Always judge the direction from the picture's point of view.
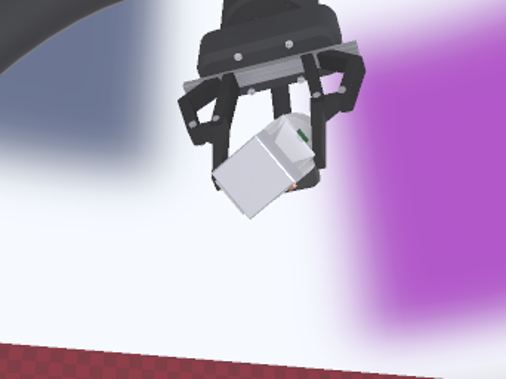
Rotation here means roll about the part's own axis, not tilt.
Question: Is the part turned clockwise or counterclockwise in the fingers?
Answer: counterclockwise

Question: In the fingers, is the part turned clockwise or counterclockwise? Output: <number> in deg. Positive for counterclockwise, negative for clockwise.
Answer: 28
